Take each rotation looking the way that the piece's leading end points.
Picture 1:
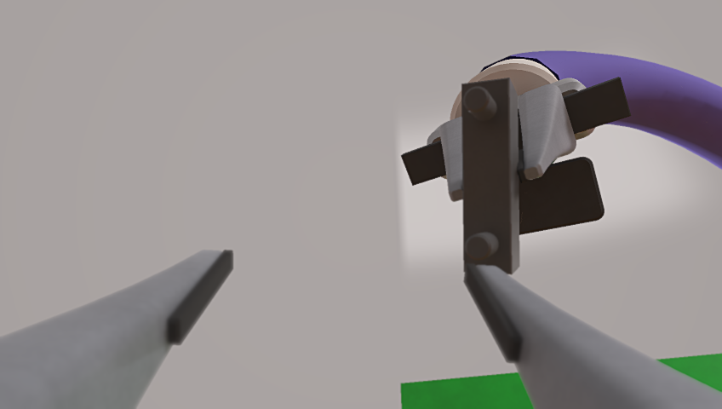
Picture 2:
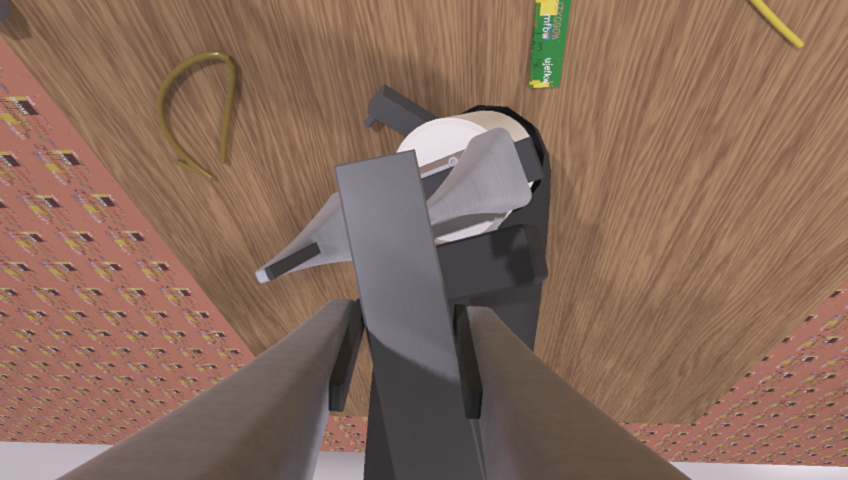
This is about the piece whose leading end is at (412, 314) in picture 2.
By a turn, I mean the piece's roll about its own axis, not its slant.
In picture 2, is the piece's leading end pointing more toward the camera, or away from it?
Away
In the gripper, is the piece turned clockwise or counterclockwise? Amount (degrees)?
Counterclockwise, 15 deg
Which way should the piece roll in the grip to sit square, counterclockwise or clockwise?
Clockwise
